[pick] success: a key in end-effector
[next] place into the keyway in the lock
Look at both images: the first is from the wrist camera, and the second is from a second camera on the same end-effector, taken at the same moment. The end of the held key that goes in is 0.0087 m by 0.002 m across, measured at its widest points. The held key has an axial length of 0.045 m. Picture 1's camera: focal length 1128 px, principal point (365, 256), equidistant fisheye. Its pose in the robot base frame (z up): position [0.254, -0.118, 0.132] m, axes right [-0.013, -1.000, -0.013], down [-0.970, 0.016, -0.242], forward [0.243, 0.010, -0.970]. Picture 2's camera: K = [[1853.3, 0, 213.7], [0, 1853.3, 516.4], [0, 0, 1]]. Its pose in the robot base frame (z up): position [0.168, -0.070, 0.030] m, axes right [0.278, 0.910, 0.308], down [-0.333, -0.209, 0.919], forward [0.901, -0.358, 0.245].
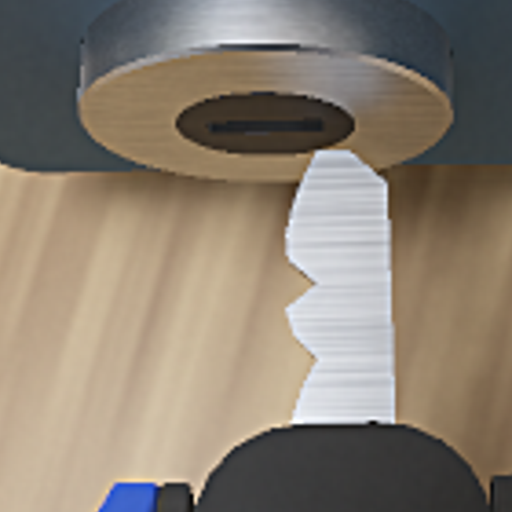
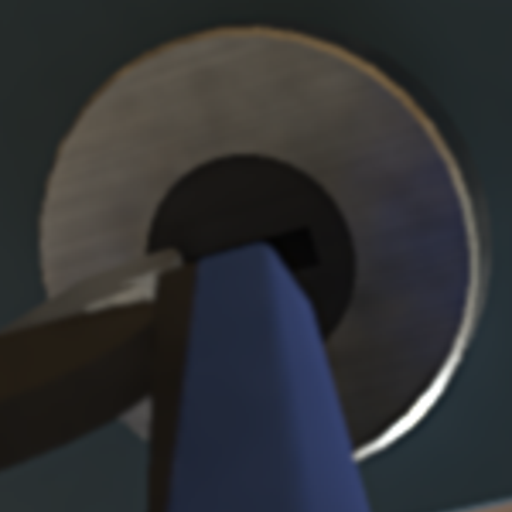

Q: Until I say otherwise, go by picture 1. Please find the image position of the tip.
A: (332, 154)
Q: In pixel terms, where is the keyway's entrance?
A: (265, 126)
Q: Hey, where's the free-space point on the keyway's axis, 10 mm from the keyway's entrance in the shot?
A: (263, 244)
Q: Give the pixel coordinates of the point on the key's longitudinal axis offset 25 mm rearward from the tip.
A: (340, 460)
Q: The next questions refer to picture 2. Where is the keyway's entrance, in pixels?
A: (249, 263)
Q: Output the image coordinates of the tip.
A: (159, 267)
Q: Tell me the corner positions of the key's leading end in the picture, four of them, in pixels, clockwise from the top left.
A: (137, 258), (172, 248), (182, 276), (147, 286)
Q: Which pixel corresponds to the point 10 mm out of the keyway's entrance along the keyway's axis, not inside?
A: (207, 297)
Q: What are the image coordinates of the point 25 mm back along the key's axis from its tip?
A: (14, 365)
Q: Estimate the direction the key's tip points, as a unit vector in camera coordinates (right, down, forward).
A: [0.29, -0.34, 0.90]
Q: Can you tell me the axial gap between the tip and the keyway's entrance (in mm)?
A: 2 mm
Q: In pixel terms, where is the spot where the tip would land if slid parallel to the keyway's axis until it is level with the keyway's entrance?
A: (168, 261)
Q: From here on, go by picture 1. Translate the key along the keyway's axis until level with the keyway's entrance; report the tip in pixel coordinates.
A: (332, 131)
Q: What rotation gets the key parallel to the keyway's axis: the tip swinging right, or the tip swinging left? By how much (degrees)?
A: Right, 1 deg
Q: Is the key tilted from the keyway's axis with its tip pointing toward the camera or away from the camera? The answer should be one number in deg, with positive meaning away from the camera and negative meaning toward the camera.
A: 0
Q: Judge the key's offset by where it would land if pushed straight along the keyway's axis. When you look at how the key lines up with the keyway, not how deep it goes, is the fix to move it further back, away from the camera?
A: No
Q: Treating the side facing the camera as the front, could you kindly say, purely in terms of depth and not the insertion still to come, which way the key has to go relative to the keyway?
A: Toward the front
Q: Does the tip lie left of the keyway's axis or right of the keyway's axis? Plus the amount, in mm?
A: Right, 6 mm
